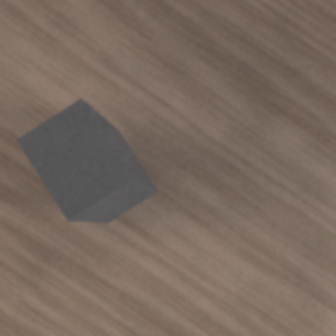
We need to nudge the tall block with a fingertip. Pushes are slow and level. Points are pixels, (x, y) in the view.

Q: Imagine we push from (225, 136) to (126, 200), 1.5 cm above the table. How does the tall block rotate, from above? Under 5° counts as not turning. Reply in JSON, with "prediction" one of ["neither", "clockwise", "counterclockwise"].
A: {"prediction": "clockwise"}
